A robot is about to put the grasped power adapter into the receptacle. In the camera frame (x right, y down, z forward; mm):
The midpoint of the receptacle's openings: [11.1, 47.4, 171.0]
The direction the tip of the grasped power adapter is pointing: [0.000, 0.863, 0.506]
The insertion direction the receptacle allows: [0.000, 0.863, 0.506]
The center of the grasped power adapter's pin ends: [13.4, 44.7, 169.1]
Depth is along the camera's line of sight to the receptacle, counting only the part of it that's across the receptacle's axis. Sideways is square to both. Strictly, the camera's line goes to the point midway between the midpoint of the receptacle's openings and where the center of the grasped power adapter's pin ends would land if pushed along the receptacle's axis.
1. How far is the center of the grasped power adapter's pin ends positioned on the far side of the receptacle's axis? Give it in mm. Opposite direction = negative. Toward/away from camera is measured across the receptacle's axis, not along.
0.0
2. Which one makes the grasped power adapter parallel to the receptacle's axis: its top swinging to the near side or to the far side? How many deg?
0°
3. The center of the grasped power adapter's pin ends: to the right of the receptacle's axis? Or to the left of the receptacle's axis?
Right
